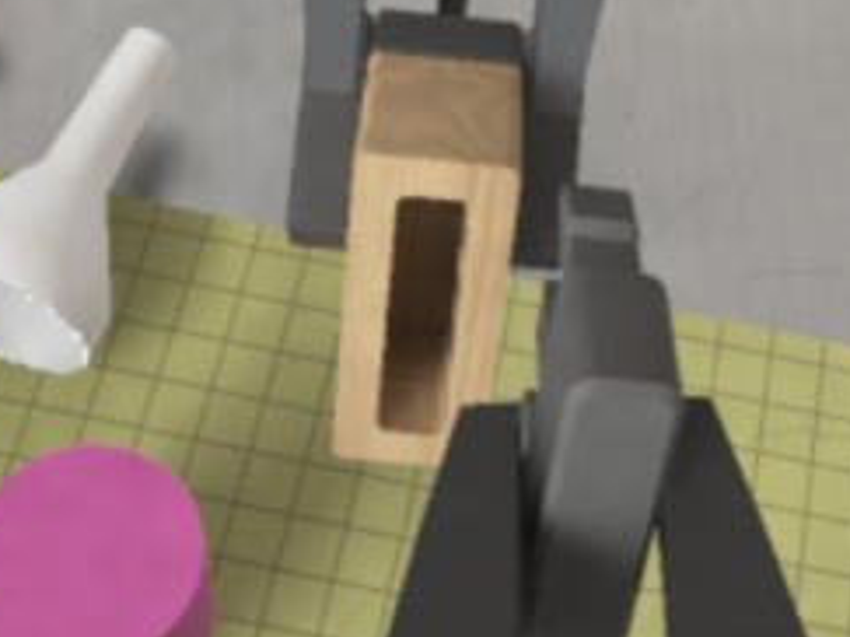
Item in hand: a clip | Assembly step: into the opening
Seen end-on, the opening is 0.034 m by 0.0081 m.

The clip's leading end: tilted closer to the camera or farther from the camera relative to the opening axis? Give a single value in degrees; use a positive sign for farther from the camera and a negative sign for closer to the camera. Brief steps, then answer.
If it were straight, the clip would be seen about 39° from end-on
It's seen about 35° from end-on
Its tail end leans 39 - 35 = 4° closer to the camera, so its leading end points farther from the camera
So: 4
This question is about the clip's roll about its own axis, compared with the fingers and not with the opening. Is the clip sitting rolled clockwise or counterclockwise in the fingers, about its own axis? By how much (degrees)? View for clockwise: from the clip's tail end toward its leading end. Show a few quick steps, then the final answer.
Across its leading end, its midline runs from [540, 301] to [607, 309]
Square in the fingers, that would run from [539, 307] to [607, 303]
So it's rolled about 11° clockwise
So: Clockwise, 11°
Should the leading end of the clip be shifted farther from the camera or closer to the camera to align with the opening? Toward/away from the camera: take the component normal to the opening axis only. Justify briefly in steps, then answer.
Leading end at [573, 305], opening at [421, 321]
Gap along the axis ≈ 6.6 mm
Pushed straight in, it lands at [572, 267]
Its miss has a component of 58.6 px closer to the camera
Scale that way ≈ 7.13 px/mm
Offset = 58.6 / 7.13 = 8.2 mm
So: Farther
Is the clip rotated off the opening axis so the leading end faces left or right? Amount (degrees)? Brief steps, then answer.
Leading end at [573, 305]
30 mm back along its center line: [588, 493]
If it were straight, that would be at [578, 509]
The difference has a component of 9.0 px right
At about 10.85 px/mm, that's 9.0 / 10.85 = 0.8 mm
Its tail end leans asin(0.8 / 30) = 2° that way, so its leading end points left
So: Left, 2°
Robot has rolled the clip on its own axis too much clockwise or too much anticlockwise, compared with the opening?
clockwise
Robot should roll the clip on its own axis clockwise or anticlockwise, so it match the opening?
anticlockwise
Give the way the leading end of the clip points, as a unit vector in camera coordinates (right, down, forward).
[-0.03, -0.50, 0.86]
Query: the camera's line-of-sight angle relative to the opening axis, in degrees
39°
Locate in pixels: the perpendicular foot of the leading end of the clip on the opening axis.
[418, 360]
